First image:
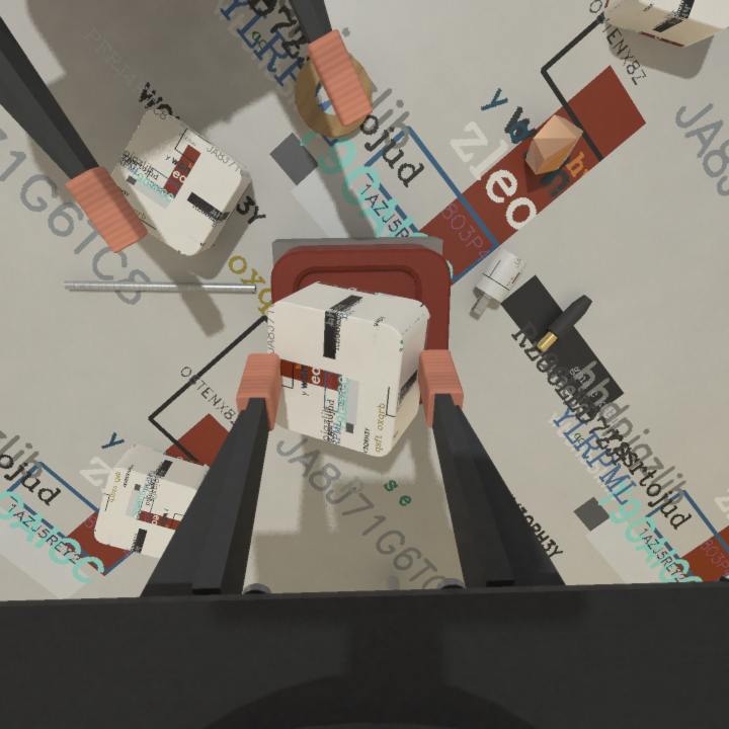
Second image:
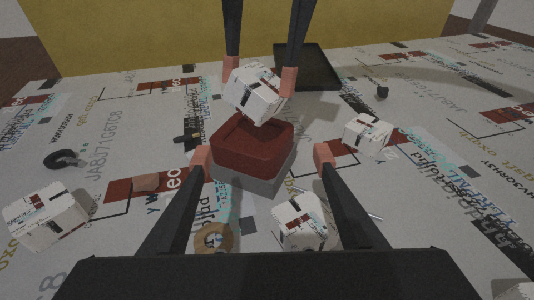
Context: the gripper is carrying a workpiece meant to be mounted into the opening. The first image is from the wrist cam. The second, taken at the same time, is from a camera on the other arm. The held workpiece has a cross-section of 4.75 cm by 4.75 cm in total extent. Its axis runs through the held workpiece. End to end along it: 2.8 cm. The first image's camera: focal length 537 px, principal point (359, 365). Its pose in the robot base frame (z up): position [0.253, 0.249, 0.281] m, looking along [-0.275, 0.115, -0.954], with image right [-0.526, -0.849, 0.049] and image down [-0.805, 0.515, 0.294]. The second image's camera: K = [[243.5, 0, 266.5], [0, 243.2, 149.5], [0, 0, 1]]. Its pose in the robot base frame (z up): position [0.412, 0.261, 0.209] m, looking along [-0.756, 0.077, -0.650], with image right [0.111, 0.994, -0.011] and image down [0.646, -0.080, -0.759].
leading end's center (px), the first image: (363, 351)
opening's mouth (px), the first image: (358, 329)
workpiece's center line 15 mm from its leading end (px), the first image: (346, 366)
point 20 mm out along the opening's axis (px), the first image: (360, 341)
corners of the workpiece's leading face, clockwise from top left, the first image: (308, 278), (432, 302), (416, 423), (305, 392)
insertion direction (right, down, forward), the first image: [-0.05, -0.29, 0.95]
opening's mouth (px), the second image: (253, 132)
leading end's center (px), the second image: (251, 103)
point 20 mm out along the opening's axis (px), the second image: (252, 117)
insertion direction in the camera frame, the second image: [0.01, 0.76, 0.65]
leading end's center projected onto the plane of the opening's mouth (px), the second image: (253, 132)
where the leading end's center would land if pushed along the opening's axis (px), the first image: (358, 329)

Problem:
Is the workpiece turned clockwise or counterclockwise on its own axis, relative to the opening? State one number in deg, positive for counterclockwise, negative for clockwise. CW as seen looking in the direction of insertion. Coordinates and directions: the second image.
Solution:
-6

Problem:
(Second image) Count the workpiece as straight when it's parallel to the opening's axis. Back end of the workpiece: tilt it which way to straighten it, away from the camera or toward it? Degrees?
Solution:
Away from the camera, 9°

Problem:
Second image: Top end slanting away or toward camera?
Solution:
toward

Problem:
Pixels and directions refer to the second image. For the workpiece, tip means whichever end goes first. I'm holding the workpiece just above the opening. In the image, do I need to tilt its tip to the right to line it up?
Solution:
Yes

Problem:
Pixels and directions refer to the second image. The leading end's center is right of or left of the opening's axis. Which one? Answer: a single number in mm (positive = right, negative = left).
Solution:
-0.2

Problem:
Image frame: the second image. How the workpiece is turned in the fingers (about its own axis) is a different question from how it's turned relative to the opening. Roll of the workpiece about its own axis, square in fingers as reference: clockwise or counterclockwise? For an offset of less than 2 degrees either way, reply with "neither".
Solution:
clockwise

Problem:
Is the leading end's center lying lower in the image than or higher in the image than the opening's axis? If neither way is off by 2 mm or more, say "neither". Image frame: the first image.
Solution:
neither

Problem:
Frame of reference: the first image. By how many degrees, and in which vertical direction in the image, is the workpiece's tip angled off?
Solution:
6° up
